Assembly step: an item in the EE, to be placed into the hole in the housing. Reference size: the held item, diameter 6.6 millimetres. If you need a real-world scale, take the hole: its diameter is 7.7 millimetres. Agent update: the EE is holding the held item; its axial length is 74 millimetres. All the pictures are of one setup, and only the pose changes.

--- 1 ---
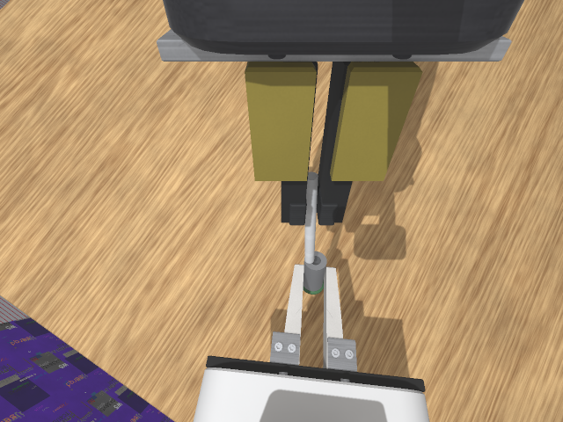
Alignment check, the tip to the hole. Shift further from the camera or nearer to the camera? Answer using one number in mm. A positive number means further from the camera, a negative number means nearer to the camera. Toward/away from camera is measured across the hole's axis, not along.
+3.2
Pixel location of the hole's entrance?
(315, 260)

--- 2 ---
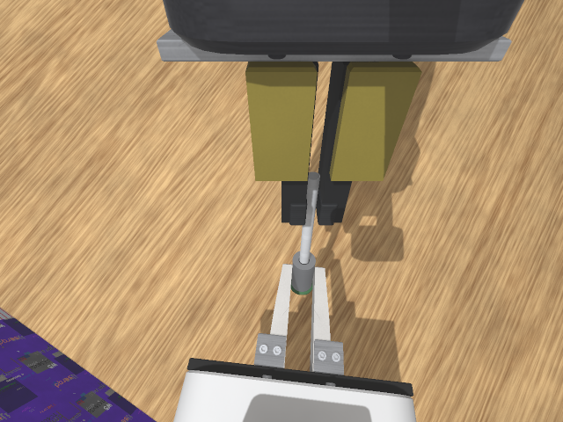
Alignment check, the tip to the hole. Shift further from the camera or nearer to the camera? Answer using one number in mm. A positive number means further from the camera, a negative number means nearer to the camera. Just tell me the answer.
0.0
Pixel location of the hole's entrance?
(304, 259)

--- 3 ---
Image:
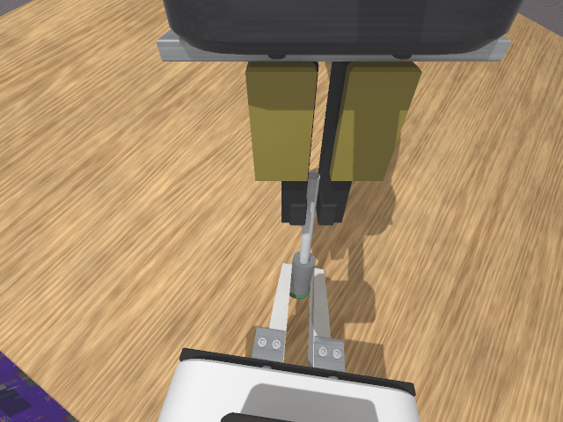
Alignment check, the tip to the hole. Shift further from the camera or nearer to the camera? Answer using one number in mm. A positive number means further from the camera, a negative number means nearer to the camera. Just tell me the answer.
+1.5
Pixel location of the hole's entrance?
(304, 259)

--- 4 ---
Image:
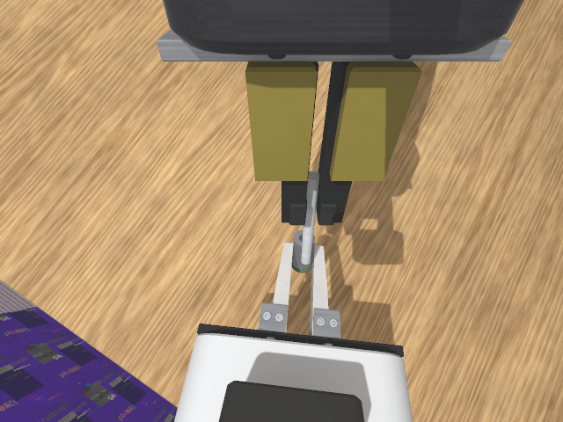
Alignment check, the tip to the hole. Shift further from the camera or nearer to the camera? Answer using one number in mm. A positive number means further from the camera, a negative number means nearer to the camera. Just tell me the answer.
+19.7
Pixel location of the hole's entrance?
(304, 238)

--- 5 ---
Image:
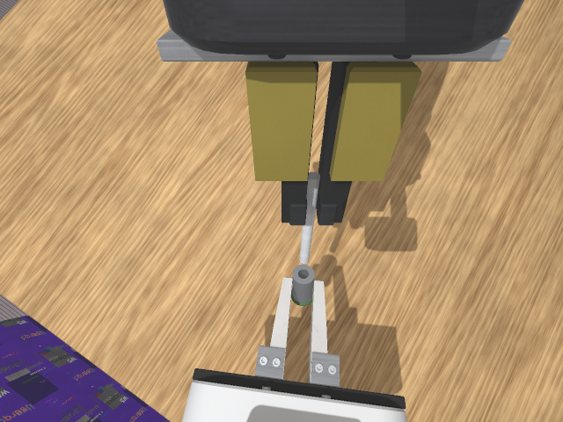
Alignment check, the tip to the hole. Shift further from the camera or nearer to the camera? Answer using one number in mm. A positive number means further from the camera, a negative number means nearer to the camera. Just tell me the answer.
-3.4
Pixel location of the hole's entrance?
(303, 273)

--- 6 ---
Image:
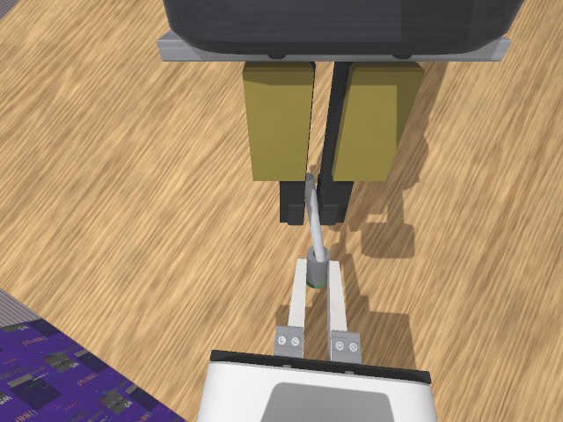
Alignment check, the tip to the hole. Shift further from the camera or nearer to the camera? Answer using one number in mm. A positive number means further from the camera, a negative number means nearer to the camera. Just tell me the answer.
+4.2
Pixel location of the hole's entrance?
(318, 253)

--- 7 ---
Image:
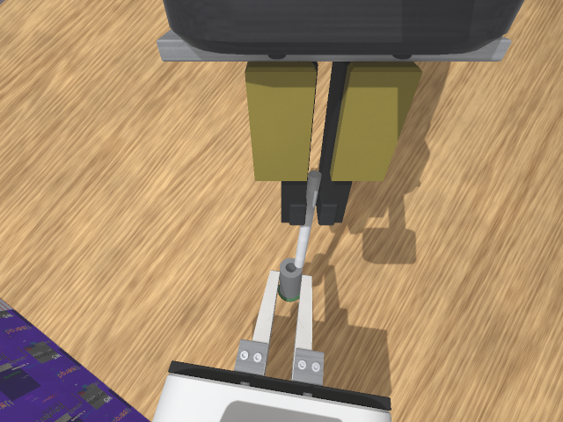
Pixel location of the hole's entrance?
(291, 267)

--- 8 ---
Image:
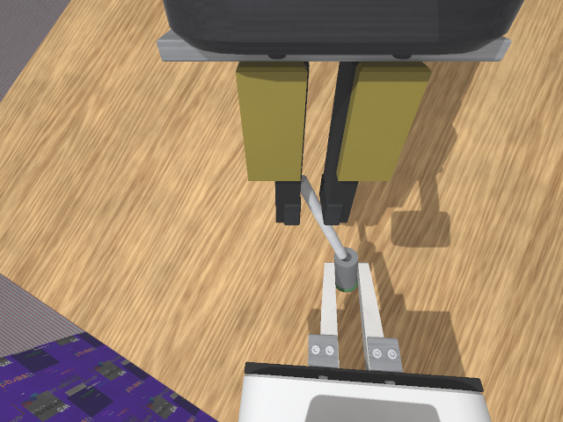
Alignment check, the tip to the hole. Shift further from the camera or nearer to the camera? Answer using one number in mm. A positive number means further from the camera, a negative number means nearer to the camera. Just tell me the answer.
-0.7
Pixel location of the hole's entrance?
(345, 256)
